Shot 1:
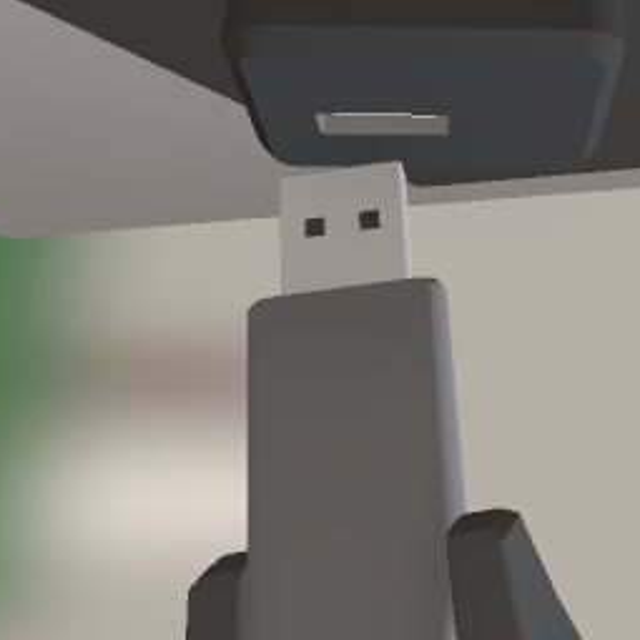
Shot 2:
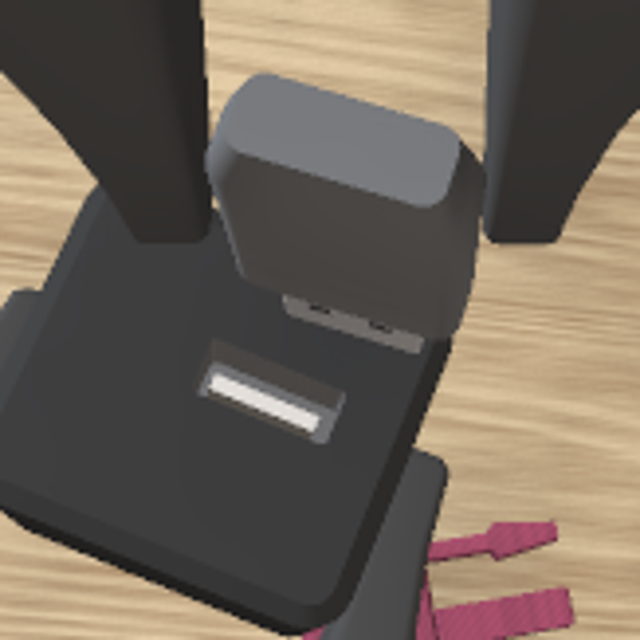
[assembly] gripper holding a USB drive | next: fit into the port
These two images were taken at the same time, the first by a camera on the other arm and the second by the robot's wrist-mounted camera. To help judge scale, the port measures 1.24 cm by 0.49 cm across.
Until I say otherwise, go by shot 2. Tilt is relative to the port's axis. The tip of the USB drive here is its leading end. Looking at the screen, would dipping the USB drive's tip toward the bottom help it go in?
No
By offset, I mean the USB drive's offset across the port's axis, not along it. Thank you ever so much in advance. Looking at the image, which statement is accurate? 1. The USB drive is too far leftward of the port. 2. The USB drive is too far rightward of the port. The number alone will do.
2
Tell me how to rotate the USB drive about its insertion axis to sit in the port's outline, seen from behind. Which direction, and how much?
Clockwise, 4.2 degrees
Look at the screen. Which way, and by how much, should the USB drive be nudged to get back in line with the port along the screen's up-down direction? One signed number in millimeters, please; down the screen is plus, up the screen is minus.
+7 mm
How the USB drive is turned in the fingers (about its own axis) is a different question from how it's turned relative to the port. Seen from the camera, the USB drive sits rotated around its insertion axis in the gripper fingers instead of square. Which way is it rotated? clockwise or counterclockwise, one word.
clockwise
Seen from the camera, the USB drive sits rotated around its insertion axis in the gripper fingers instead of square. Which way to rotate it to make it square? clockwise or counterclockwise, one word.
counterclockwise
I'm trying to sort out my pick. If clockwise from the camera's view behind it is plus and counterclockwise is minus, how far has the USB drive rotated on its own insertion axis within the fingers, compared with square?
17.3°
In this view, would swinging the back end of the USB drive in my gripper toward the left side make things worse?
Yes
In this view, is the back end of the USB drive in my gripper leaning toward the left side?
Yes
